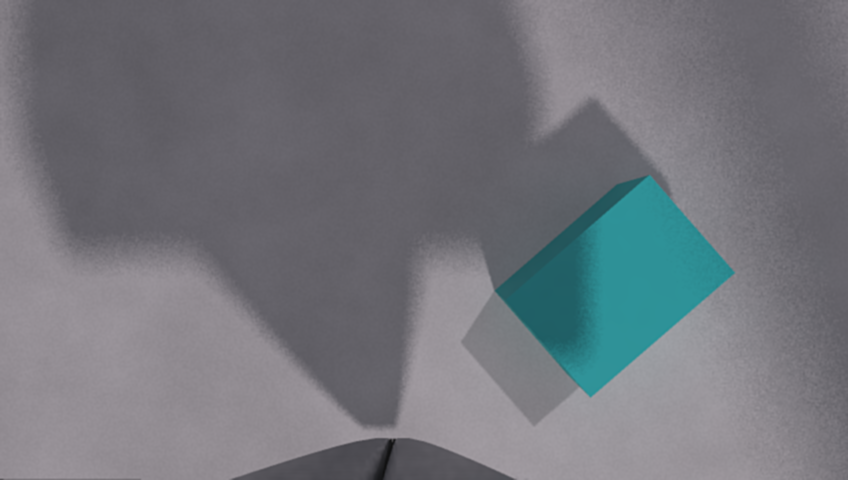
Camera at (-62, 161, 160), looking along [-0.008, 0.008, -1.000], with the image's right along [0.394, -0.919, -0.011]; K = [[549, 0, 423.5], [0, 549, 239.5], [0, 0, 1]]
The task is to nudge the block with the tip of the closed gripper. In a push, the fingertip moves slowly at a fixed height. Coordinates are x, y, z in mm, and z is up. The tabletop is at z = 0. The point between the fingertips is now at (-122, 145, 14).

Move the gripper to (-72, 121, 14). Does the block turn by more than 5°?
No.

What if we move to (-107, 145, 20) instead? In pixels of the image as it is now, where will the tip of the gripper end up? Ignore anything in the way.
(415, 423)

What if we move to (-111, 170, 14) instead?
(325, 392)

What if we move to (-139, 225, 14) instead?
(94, 408)
